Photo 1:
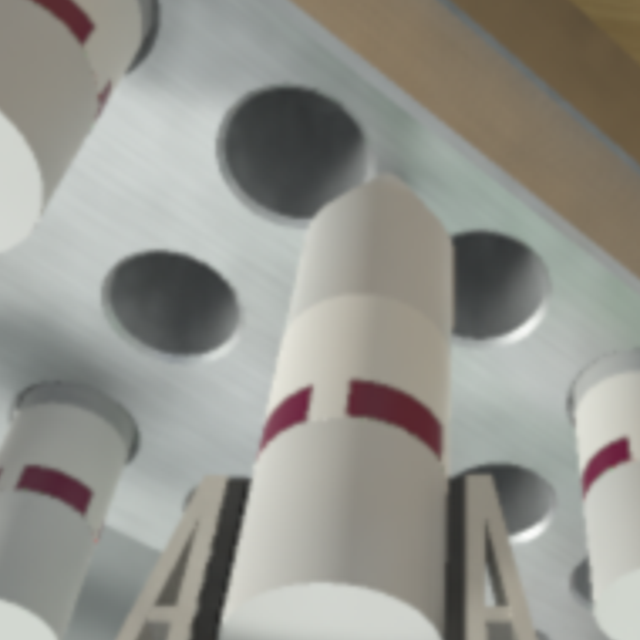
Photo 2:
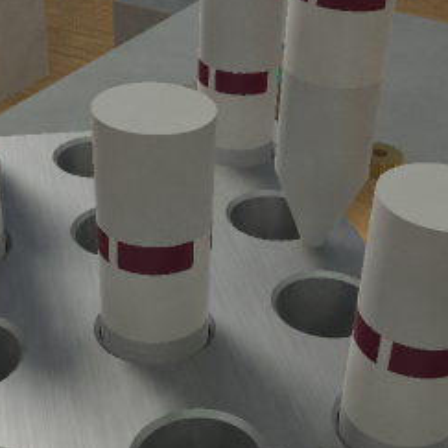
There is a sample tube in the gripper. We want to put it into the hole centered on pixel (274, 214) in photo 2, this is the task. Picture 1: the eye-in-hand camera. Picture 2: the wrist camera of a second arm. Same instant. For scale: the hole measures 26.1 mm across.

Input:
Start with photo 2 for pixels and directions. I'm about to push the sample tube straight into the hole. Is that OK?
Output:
No. Shift the sample tube 11.7 mm left and 12.4 mm away from the camera. Then slide it straight in.
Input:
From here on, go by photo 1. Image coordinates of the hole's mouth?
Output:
x=296, y=159
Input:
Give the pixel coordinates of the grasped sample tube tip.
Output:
x=386, y=188
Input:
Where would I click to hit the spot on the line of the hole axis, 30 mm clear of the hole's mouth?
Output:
x=271, y=251
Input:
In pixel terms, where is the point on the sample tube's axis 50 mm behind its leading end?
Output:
x=366, y=358
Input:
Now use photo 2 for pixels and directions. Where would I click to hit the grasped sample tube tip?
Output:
x=312, y=240
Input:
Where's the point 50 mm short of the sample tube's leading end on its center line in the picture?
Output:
x=333, y=72
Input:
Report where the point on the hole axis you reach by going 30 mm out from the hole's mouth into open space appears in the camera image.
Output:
x=282, y=120
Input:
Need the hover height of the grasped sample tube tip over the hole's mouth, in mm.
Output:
0.2 mm
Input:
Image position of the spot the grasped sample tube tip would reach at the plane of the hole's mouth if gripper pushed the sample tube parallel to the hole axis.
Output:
x=312, y=241
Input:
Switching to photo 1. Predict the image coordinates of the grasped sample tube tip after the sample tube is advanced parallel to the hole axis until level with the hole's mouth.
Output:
x=386, y=187
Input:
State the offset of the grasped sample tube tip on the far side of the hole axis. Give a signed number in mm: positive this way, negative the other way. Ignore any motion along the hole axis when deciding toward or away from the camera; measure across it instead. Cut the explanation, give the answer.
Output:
1.4
